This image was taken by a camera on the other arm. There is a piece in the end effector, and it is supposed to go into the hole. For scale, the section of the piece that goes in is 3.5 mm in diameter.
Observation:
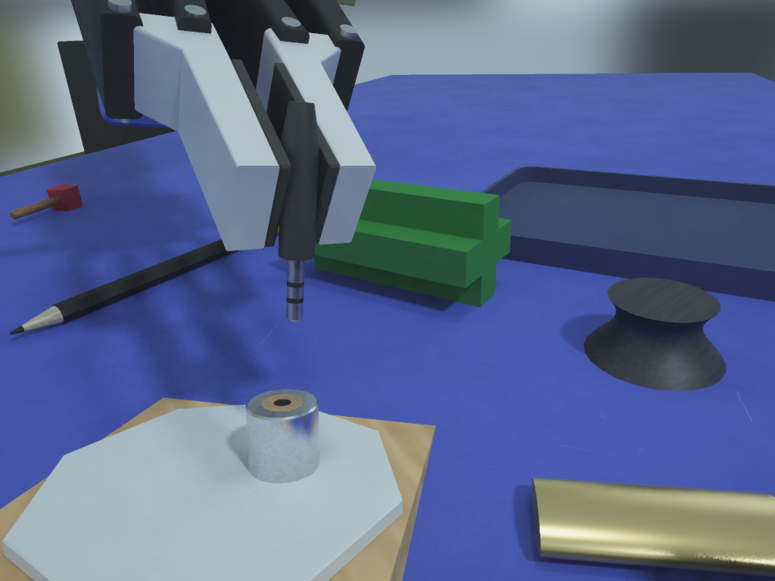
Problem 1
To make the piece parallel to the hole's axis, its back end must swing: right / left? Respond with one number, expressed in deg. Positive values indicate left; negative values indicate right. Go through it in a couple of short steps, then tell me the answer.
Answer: Tip at [294, 319]
30 mm back along its center line: [299, 176]
If it were straight, that would be at [289, 174]
The difference has a component of 8.8 px right
At about 5.17 px/mm, that's 8.8 / 5.17 = 1.7 mm
Its back end leans asin(1.7 / 30) = 3° that way, so its tip points left
Answer: 3
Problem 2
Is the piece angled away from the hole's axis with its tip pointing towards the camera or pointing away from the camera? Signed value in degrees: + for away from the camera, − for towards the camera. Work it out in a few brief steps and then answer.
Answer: If it were straight, the piece would be seen about 74° from end-on
It's seen about 67° from end-on
Its back end leans 74 - 67 = 7° towards the camera, so its tip points away from the camera
Answer: 7
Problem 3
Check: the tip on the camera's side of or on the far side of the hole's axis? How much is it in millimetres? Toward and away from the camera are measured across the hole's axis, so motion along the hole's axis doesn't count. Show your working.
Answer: Tip at [294, 319], hole at [282, 402]
Gap along the axis ≈ 19.7 mm
Pushed straight in, it lands at [296, 406]
Its miss has a component of 4.5 px towards the camera
Scale that way ≈ 1.89 px/mm
Offset = 4.5 / 1.89 = 2.4 mm
Answer: 2.4 mm to the camera's side
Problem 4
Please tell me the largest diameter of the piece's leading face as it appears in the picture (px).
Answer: 12
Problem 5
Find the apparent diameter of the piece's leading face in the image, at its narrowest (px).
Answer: 4
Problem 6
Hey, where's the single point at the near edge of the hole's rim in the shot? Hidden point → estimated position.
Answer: [282, 406]
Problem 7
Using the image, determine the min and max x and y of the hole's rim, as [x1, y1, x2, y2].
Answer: [273, 399, 291, 406]
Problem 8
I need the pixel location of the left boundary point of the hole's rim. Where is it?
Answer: [273, 403]
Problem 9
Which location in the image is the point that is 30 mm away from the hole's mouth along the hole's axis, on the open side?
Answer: [277, 269]
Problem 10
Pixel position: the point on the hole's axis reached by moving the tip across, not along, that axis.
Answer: [279, 317]
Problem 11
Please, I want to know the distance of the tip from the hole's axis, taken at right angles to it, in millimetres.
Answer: 3.9
